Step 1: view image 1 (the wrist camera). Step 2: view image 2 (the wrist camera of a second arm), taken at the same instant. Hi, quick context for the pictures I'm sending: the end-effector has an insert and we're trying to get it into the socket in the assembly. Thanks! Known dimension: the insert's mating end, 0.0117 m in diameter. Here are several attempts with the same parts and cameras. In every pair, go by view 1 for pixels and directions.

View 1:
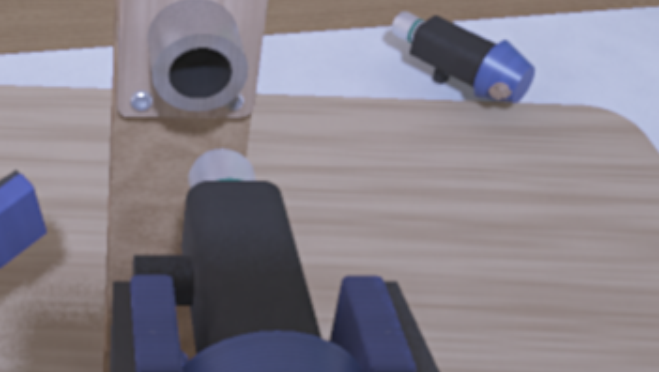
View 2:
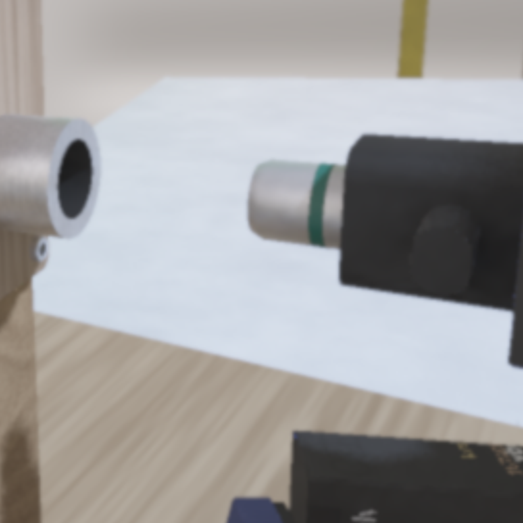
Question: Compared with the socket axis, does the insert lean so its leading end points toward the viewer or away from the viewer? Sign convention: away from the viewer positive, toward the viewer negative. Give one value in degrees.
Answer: 0
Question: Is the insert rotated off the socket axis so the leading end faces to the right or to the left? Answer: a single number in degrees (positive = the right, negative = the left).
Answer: 0
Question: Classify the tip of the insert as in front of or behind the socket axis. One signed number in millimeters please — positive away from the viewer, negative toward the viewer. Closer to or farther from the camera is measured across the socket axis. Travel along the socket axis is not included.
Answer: 0.0

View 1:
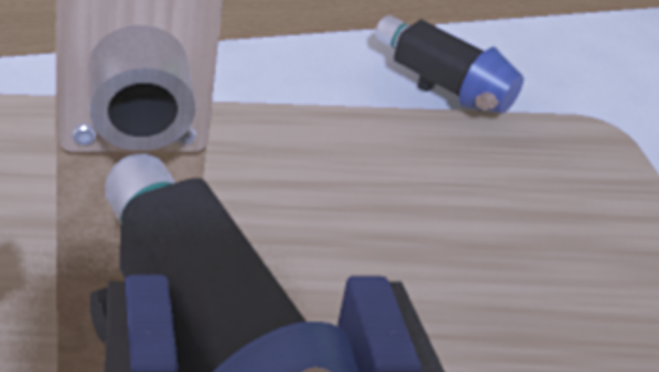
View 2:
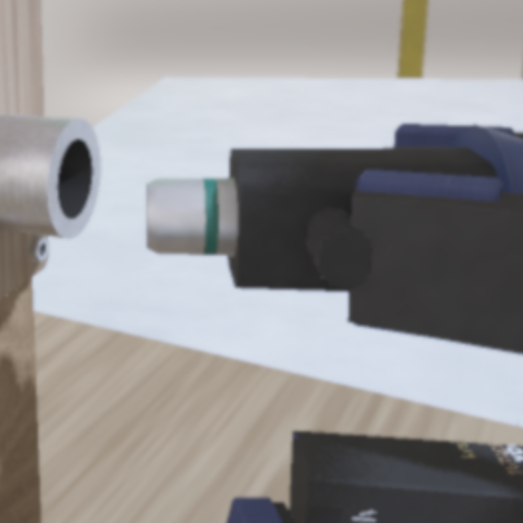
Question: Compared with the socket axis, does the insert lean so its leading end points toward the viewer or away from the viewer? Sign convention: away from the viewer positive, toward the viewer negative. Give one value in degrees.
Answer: -3
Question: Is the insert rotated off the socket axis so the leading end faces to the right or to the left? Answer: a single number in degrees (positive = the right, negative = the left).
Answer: -22
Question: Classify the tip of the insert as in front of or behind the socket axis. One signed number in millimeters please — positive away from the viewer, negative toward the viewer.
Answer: 3.6

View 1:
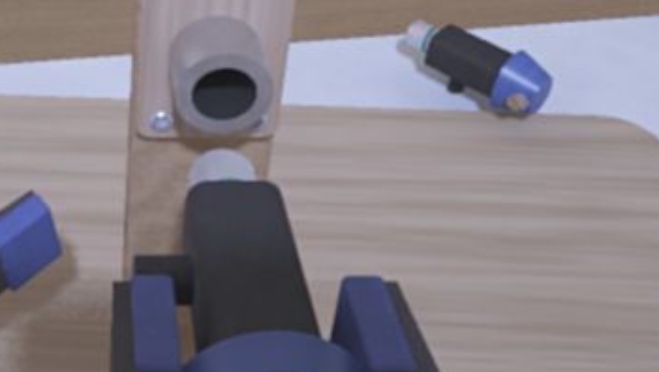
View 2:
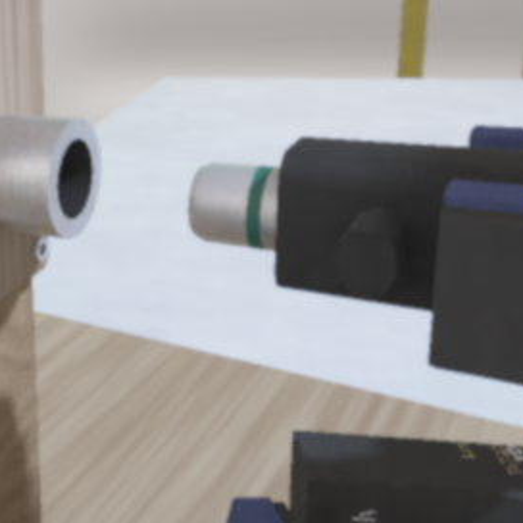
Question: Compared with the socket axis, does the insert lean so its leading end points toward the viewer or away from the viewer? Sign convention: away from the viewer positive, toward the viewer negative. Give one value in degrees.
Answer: 0
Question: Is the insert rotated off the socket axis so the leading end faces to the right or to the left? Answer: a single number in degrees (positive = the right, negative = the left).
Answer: 0
